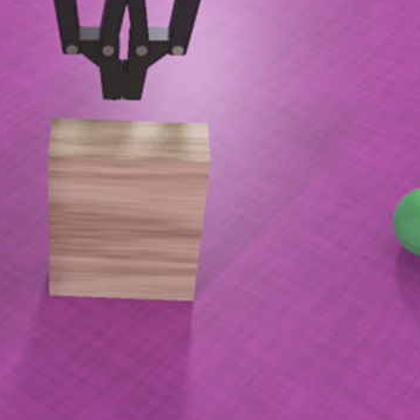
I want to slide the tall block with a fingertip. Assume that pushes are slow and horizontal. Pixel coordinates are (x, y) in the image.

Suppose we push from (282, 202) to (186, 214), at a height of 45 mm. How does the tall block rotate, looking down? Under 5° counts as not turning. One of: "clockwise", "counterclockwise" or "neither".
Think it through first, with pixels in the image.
In the image, it goes mostly left.
The center of mass is at (125, 212). Projected to the push's height, it's at (126, 197).
The push's line passes below the center of mass.
Pushing left, below the center of mass, turns it clockwise.
Answer: clockwise
